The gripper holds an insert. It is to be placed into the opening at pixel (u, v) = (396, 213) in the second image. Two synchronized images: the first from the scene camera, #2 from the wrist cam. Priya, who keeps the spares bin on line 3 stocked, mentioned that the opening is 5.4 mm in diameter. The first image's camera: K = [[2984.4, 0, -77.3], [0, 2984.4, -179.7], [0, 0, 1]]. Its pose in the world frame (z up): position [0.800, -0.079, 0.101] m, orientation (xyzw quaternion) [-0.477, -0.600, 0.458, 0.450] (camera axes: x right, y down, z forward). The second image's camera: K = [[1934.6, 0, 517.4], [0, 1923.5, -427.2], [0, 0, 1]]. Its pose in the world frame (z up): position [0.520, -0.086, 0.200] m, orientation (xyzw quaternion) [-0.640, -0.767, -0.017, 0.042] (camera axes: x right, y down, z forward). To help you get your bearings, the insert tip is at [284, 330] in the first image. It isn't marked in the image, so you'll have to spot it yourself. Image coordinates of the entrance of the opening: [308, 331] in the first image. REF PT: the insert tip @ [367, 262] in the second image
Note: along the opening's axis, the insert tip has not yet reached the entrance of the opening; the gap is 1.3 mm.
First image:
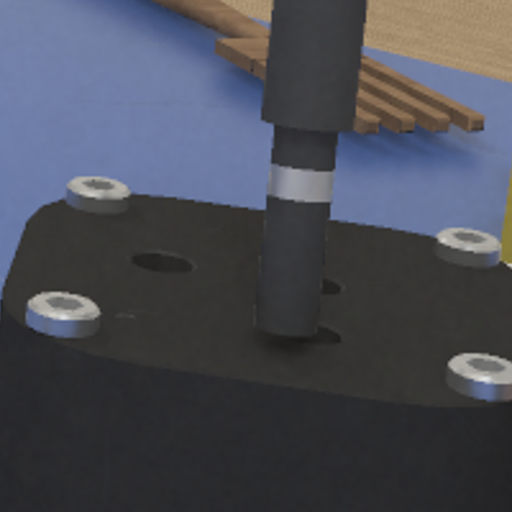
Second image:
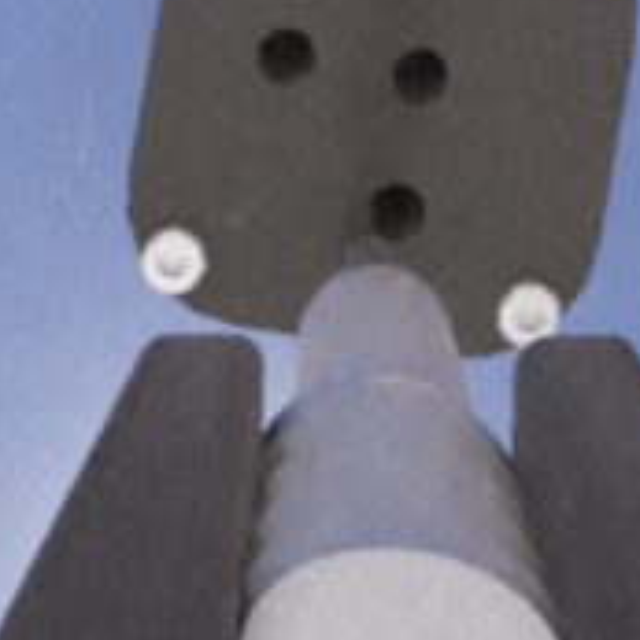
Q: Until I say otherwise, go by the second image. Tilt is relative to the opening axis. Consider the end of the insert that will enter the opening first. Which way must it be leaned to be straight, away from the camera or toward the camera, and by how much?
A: Toward the camera, 9°
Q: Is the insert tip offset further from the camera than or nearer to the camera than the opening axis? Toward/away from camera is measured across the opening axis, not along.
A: Further
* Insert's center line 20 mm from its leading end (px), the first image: [312, 74]
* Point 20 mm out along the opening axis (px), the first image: [340, 88]
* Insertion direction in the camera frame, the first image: [-0.10, 0.98, 0.18]
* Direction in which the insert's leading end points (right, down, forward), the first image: [-0.10, 0.99, 0.02]
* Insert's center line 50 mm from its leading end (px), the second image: [379, 395]
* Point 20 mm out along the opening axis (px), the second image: [402, 288]
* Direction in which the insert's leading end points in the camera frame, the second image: [-0.09, 0.18, 0.98]
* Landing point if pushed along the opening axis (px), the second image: [367, 258]
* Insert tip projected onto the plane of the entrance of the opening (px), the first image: [282, 346]
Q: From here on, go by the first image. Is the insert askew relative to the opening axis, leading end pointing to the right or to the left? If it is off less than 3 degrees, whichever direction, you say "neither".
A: neither
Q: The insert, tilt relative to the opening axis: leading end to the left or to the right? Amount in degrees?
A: Right, 1 degree
